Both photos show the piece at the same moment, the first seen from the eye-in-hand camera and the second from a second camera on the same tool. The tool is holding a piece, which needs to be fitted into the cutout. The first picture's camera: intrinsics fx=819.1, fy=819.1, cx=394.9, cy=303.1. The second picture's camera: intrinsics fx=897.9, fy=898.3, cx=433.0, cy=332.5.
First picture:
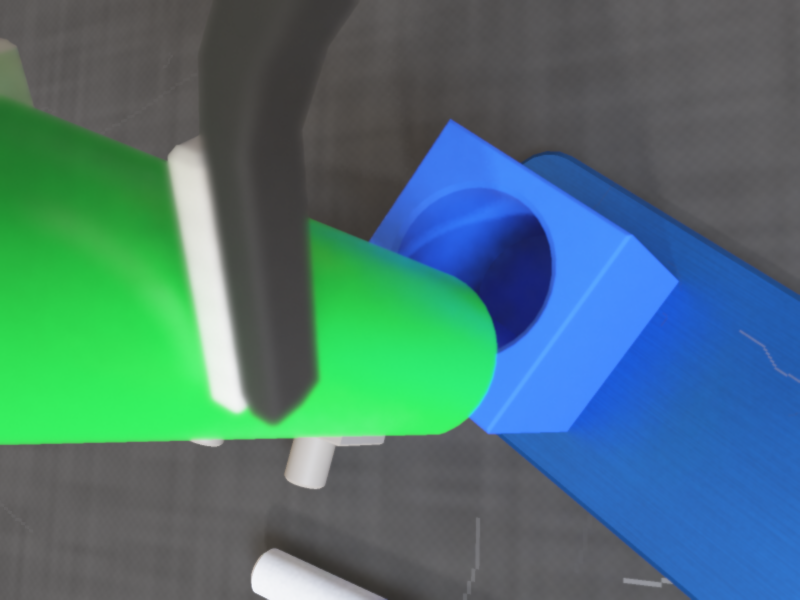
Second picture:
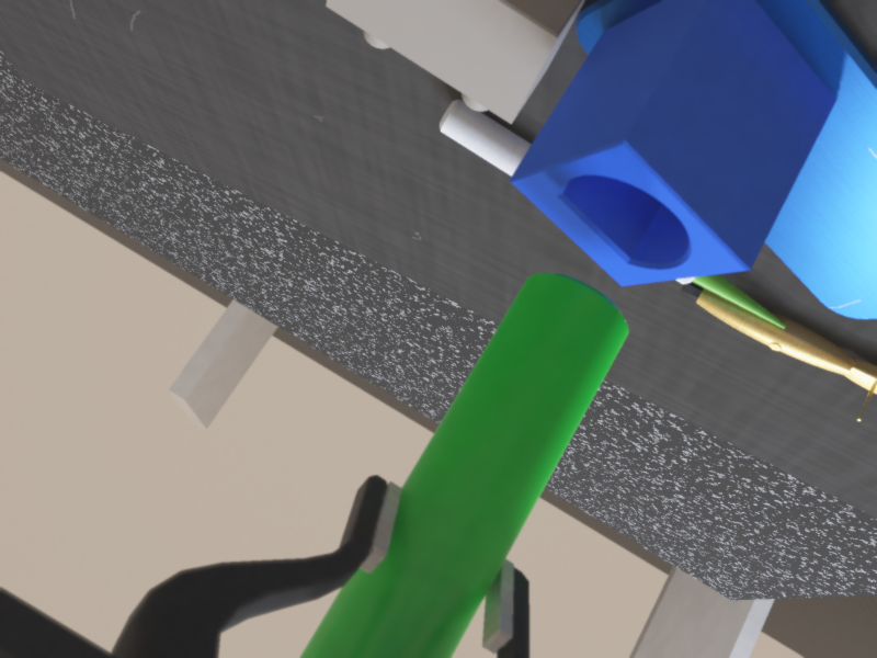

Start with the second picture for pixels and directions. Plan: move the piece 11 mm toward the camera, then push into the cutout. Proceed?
Yes. It's already straight, so go ahead.
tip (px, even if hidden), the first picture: (421, 353)
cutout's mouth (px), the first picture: (467, 269)
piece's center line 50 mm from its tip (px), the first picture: (64, 289)
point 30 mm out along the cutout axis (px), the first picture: (346, 216)
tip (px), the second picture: (578, 304)
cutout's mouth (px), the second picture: (622, 224)
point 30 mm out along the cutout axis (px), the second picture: (532, 380)
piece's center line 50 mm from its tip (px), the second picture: (425, 571)
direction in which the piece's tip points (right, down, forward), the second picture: [0.51, -0.81, 0.30]
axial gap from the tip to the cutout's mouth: 11 mm
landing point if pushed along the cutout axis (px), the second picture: (606, 254)
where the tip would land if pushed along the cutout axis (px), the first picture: (457, 359)
